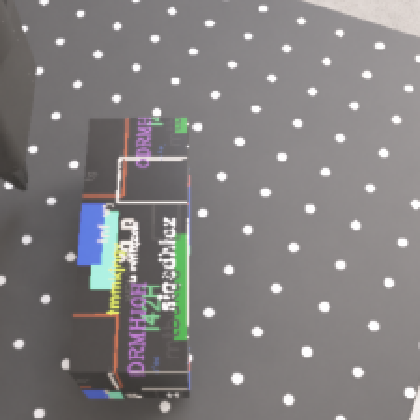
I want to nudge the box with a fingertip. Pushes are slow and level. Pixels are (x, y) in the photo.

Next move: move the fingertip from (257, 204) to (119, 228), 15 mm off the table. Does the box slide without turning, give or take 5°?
No
